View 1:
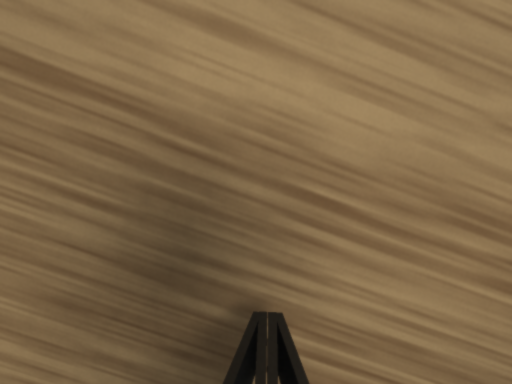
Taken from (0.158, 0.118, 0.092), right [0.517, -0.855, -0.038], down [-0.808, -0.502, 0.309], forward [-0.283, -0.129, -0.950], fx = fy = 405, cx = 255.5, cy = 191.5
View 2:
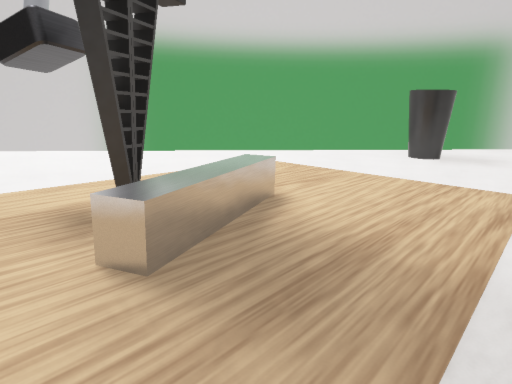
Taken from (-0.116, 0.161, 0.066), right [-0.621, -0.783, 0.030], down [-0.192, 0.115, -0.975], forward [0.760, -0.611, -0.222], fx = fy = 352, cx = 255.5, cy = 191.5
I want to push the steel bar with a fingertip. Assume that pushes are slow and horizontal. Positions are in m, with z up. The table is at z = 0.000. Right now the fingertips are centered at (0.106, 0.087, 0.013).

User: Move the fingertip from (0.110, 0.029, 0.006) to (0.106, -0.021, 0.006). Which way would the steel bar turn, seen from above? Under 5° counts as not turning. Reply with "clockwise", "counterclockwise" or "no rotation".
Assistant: clockwise
